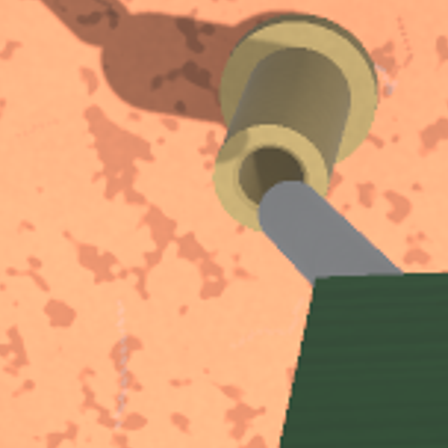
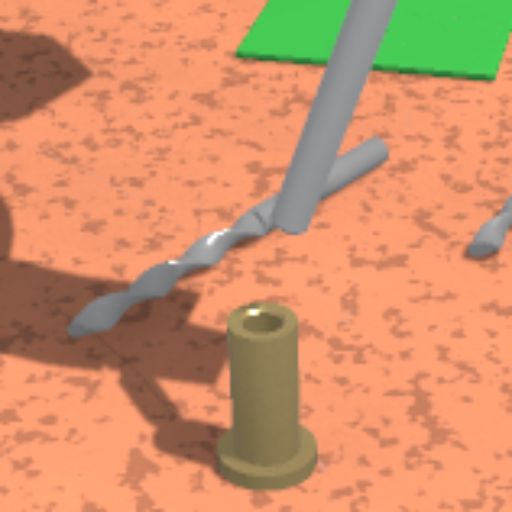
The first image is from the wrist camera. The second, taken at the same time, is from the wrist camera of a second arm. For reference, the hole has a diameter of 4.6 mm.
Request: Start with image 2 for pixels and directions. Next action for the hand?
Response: Swing the gripped cutter's tail end 20.6 deg left, pivoting on its leading end. Shift the gripped cutter 3 mm left and 1 mm toward the camera. Then slide it straight in.
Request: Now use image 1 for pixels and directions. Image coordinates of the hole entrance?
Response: (270, 179)
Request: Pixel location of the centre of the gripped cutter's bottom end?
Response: (289, 211)
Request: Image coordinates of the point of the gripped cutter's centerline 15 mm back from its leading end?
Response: (342, 265)
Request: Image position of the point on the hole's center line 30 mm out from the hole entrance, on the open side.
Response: (209, 358)
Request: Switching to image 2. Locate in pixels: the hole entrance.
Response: (262, 320)
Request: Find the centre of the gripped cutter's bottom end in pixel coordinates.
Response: (287, 226)
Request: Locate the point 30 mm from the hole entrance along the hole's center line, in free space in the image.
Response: (252, 68)
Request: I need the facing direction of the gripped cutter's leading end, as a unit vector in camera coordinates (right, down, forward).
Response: [-0.35, 0.73, 0.59]
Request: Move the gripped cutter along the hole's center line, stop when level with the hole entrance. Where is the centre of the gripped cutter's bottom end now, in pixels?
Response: (289, 314)
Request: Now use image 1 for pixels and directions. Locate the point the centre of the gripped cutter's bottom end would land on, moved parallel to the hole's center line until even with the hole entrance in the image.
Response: (307, 152)
